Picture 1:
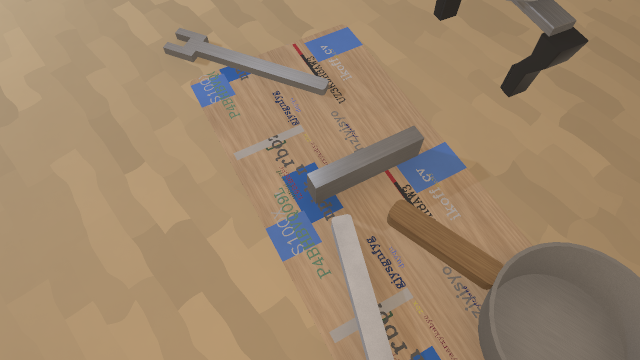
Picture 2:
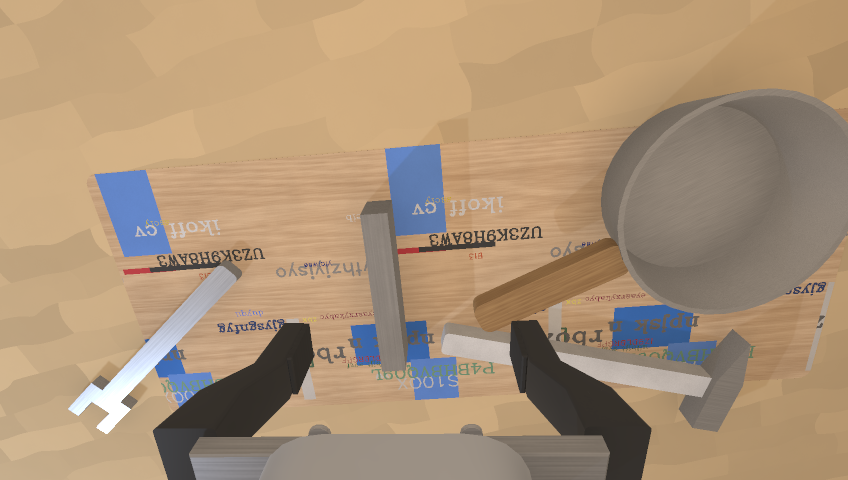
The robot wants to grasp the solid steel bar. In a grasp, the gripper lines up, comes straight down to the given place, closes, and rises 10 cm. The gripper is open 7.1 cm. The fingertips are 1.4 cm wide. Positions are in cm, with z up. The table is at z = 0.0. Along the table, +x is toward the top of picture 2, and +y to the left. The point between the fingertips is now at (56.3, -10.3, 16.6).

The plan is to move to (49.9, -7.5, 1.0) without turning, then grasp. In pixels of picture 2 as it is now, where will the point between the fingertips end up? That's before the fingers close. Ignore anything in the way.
(383, 292)

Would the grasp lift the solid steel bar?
Yes.

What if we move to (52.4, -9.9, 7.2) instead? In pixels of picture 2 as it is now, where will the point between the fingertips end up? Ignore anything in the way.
(411, 304)

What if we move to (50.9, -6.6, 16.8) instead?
(317, 455)

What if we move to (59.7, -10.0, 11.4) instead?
(408, 206)

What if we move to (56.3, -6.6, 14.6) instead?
(319, 308)
